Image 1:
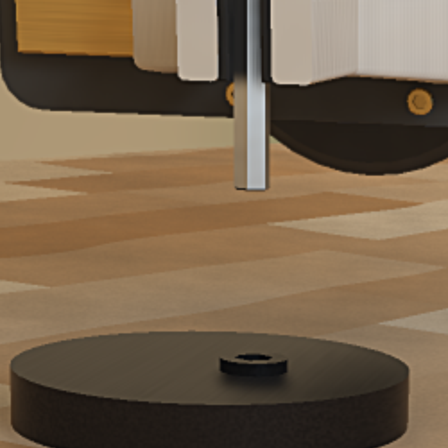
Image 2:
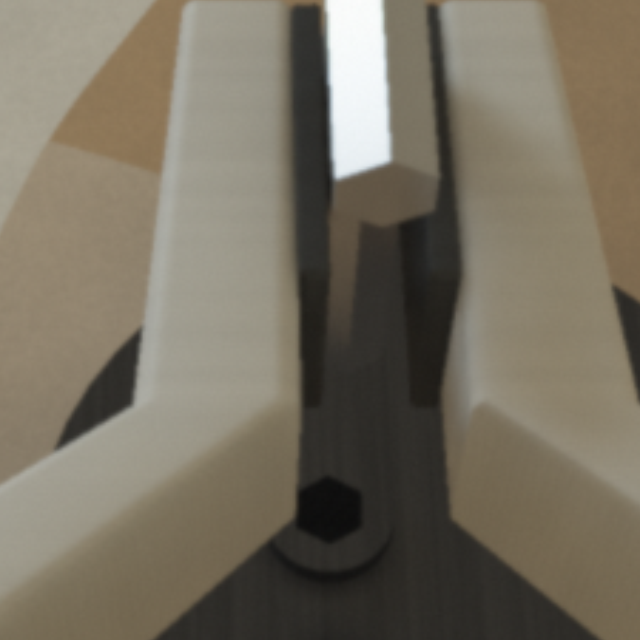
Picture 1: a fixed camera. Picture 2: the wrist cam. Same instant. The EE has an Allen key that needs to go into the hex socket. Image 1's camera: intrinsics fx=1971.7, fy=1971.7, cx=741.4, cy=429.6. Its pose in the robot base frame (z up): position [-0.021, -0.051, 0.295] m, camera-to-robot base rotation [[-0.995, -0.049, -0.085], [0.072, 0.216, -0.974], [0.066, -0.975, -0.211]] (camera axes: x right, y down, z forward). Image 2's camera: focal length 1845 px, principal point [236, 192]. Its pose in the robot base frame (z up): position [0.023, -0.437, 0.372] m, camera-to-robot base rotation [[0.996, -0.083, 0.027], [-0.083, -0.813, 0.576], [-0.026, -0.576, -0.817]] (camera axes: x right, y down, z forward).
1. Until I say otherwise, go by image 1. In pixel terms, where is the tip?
[252, 189]
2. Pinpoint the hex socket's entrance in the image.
[253, 357]
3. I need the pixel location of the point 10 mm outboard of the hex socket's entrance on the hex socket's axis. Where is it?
[254, 296]
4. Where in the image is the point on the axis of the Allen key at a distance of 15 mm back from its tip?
[251, 94]
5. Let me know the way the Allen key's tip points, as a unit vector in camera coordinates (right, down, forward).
[-0.05, 0.98, 0.20]
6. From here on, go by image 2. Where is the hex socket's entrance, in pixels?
[328, 509]
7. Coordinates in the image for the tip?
[344, 341]
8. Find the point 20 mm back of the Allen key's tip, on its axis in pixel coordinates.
[358, 177]
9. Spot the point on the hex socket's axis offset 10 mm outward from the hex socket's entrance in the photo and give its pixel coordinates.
[330, 453]
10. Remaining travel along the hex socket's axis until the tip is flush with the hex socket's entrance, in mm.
27.3 mm
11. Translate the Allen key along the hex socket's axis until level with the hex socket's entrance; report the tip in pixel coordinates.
[337, 510]
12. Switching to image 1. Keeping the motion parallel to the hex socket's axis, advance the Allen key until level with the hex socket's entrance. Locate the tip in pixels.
[249, 356]
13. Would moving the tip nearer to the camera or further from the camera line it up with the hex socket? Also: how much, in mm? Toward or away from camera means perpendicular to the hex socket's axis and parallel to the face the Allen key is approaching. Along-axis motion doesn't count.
0.3 mm nearer
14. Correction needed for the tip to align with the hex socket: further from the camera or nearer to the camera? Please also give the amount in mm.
0.3 mm nearer
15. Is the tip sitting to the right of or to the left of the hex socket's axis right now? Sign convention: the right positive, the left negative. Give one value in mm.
-0.7
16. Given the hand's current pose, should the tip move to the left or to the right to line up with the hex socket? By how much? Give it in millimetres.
0.7 mm right
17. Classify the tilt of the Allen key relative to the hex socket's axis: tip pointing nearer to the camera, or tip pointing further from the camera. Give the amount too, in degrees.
1° nearer
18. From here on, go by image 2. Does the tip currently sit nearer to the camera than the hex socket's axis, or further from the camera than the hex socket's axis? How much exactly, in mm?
0.1 mm nearer
